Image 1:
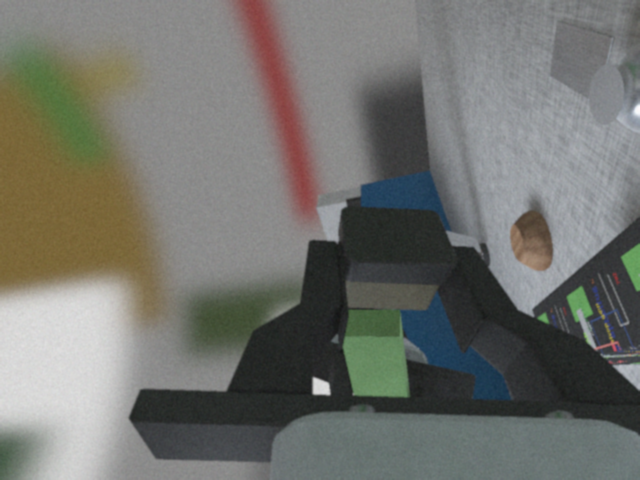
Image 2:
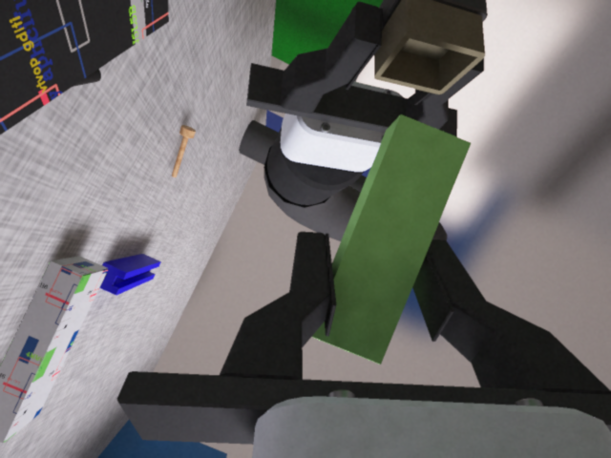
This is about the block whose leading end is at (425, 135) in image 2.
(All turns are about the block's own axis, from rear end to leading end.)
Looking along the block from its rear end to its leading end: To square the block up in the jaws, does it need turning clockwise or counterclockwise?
clockwise

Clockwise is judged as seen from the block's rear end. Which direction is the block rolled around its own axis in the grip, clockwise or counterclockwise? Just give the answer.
counterclockwise
